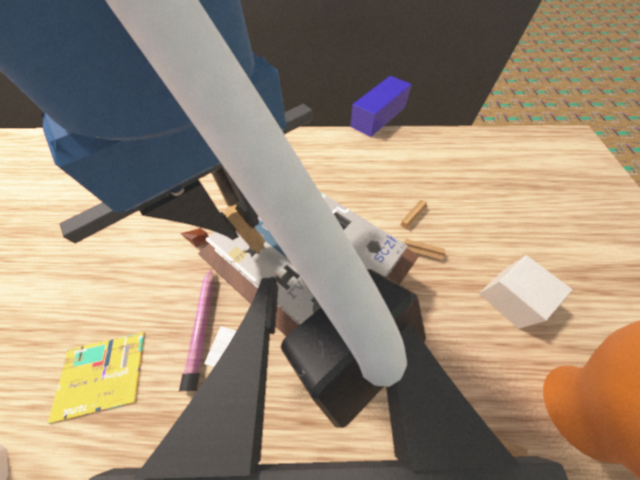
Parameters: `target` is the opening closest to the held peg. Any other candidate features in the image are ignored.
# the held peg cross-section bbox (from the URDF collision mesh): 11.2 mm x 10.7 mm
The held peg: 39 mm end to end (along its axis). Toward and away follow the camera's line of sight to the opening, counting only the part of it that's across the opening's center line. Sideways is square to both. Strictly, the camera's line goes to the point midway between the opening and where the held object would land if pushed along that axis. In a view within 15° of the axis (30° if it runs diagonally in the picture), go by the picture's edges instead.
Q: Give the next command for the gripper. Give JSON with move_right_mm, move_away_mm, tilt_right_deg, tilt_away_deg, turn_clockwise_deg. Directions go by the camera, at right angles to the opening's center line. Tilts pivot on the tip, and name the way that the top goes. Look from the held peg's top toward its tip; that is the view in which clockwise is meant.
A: {"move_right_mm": -4.9, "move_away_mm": 3.0, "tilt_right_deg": 9, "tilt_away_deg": -14, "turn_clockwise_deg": 1}
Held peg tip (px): (259, 246)
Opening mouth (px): (253, 249)
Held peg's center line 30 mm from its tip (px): (237, 219)
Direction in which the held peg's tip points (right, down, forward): [0.28, 0.59, 0.75]
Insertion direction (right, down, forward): [0.03, 0.50, 0.86]
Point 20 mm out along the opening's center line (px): (245, 236)
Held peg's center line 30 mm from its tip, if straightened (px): (248, 223)
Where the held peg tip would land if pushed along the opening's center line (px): (261, 249)
